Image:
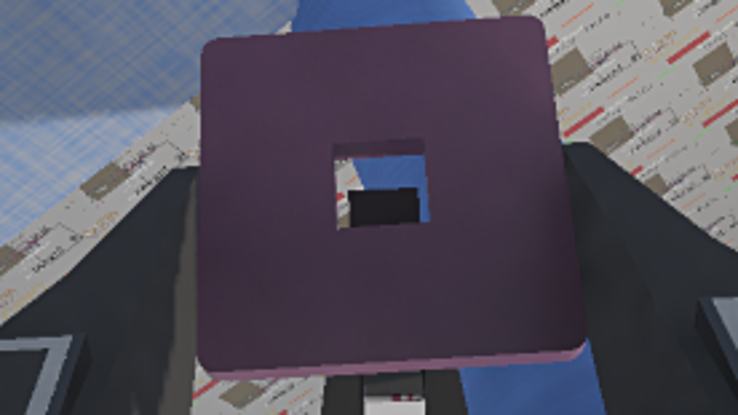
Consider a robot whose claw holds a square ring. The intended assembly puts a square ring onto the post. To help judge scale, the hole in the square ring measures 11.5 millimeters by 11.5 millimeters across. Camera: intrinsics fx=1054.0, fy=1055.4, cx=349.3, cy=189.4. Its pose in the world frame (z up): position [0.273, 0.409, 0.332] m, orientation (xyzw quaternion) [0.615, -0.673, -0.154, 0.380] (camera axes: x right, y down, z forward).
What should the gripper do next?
Swing the square ring's tail end 11° away from the camera, pivoting on its leading end. Then slide it straight on.
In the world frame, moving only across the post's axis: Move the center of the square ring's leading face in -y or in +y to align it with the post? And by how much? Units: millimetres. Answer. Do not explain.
0.1 mm -y
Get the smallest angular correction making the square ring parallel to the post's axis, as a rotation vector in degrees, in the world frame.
[-1, 11, -4]
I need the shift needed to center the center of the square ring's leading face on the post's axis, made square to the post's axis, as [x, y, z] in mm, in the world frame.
[0.0, -0.1, -0.1]
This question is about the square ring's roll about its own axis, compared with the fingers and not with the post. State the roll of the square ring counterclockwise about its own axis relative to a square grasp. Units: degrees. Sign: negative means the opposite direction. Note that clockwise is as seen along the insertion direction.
0
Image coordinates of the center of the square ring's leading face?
(382, 198)
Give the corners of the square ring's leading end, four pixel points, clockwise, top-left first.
(208, 58), (539, 33), (584, 360), (204, 383)
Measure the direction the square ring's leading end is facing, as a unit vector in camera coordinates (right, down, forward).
[0.07, 0.41, 0.91]
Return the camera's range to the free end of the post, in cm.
13.9 cm
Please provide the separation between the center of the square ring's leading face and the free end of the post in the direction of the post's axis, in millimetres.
4.8
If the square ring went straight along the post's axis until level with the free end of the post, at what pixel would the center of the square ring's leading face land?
(383, 219)
